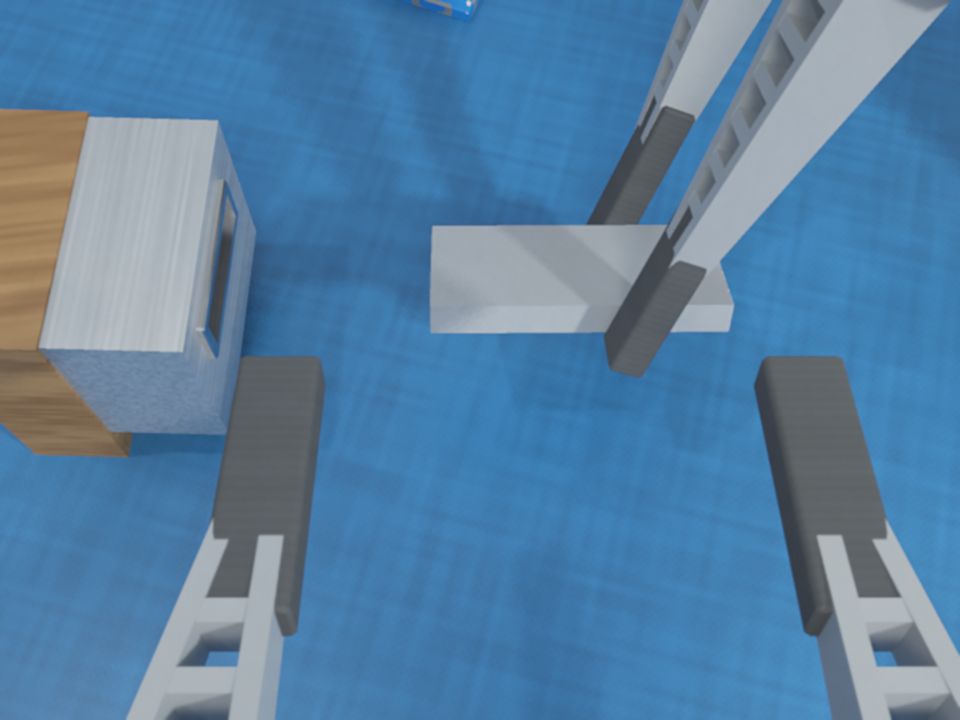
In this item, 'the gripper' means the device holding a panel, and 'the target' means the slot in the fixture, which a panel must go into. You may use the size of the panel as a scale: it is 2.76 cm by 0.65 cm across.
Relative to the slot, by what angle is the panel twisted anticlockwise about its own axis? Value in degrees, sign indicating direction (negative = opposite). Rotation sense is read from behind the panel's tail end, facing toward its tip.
-25
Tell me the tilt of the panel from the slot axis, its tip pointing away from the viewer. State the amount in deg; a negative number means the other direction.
-1
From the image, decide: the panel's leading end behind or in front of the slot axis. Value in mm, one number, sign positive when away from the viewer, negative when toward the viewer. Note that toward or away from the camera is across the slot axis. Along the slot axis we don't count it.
1.1
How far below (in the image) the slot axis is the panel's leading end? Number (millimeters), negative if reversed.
0.7
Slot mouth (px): (222, 268)
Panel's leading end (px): (431, 277)
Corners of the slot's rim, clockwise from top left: (227, 193), (235, 216), (217, 344), (208, 325)
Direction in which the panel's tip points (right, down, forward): [-1.00, 0.01, -0.02]
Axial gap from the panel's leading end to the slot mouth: 41.7 mm
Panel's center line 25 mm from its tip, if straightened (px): (555, 280)
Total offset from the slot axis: 1.3 mm
